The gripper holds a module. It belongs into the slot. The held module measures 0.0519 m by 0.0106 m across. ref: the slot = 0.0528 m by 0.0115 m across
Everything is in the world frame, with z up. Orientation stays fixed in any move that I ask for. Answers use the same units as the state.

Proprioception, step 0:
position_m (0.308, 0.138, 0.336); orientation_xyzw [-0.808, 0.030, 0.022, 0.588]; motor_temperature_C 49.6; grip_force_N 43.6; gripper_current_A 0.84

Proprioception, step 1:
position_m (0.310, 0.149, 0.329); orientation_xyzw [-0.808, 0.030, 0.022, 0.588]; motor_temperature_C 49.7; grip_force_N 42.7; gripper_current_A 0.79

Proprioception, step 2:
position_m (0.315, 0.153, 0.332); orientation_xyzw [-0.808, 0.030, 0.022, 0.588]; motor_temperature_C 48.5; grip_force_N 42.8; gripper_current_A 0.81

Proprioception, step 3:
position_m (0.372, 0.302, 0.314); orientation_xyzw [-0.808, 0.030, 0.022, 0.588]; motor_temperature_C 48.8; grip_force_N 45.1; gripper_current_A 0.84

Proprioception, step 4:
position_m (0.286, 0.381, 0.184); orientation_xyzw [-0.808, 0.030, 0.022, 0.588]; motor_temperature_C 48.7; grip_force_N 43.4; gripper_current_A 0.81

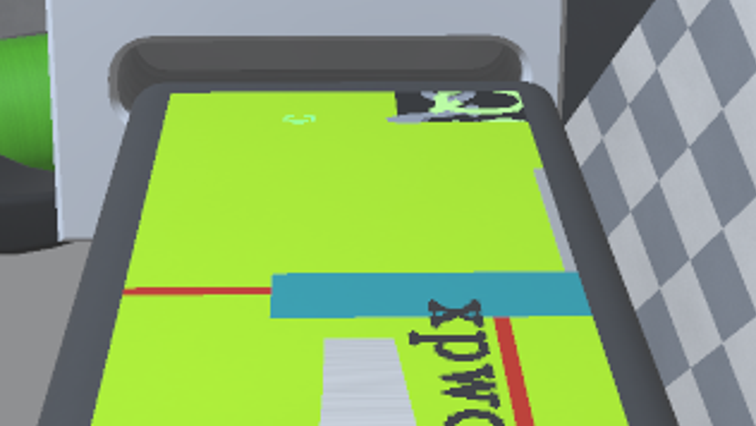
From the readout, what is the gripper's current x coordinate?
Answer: 0.286 m

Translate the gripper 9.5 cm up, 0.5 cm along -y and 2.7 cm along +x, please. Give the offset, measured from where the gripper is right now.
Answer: (0.027, -0.005, 0.095)

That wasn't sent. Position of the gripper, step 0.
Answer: (0.308, 0.138, 0.336)

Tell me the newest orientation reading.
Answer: [-0.808, 0.030, 0.022, 0.588]
